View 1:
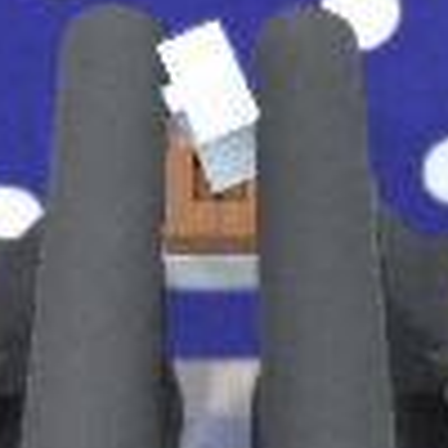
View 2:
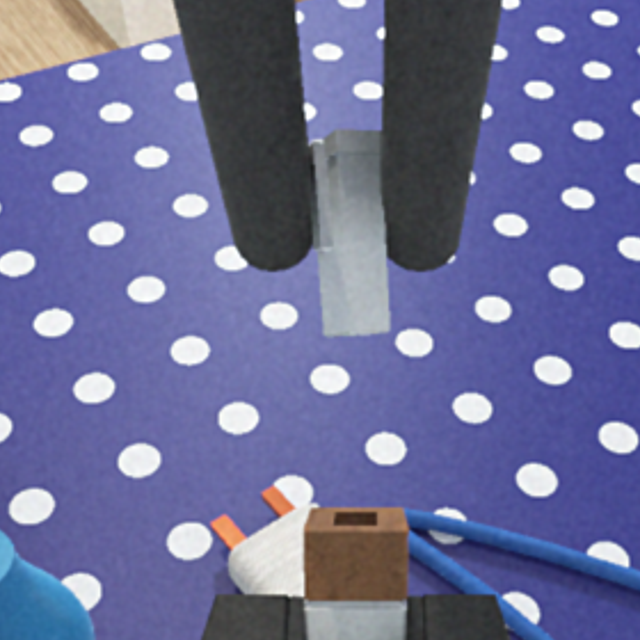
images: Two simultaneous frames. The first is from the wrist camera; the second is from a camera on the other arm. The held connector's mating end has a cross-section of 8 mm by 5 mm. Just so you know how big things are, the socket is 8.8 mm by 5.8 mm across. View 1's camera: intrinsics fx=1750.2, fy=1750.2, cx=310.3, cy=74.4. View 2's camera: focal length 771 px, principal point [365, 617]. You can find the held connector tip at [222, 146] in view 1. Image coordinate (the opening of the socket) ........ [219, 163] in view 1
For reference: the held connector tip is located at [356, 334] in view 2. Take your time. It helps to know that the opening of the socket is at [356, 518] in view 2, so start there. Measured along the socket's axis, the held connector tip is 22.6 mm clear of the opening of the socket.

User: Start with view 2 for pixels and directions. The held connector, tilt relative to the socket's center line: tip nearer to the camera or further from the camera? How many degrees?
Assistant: 0°

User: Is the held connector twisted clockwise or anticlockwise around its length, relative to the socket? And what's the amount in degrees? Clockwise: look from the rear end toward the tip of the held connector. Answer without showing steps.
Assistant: 23° anticlockwise

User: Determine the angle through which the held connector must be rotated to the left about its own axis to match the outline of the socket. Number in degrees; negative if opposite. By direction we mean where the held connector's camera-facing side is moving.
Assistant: 23

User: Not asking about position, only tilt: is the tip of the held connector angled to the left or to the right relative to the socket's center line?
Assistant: right

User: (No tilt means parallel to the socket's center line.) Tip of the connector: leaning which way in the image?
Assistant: Right

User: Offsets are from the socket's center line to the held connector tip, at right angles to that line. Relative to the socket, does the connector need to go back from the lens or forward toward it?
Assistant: Back from the lens, 4.9 mm.

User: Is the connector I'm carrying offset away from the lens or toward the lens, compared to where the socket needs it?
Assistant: It's offset toward the lens.

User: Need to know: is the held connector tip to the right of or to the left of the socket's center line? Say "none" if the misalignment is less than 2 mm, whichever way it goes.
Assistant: none

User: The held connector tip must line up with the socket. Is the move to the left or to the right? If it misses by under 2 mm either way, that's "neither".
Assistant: neither

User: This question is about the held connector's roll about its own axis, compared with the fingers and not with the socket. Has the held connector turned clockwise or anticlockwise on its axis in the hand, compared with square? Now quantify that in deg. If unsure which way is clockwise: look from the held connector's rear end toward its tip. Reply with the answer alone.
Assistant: 23° anticlockwise

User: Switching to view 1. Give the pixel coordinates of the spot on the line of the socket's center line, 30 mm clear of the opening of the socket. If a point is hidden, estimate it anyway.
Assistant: [221, 72]

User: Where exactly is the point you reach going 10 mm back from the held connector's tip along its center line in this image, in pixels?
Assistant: [215, 115]

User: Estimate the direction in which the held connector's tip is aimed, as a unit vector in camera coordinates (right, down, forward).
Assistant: [0.01, 0.32, 0.95]

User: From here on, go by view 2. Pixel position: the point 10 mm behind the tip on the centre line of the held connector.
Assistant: [349, 239]

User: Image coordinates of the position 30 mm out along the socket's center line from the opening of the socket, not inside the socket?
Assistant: [355, 269]

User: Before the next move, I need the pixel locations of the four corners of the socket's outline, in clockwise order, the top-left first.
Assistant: [335, 511], [377, 511], [378, 525], [332, 525]

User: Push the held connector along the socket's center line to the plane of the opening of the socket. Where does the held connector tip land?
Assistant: [356, 526]

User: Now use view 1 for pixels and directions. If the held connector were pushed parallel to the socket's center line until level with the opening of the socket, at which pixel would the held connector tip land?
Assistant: [220, 207]

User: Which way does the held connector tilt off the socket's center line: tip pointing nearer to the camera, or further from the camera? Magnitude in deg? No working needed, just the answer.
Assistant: 0°
